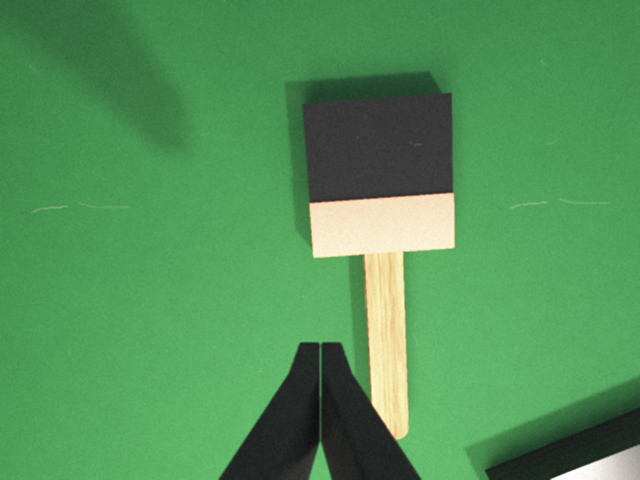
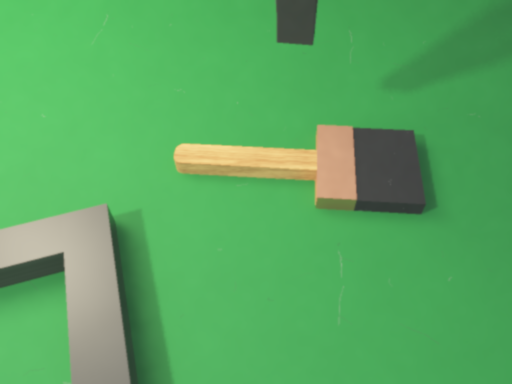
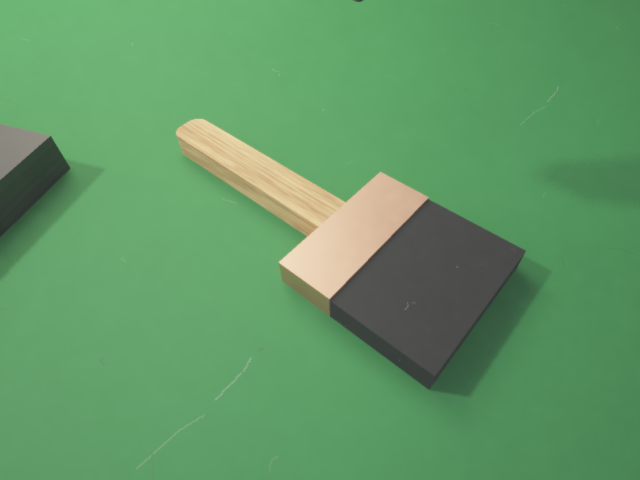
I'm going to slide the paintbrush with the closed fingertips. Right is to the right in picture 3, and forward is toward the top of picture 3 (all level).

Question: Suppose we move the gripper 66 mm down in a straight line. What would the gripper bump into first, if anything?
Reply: Nothing
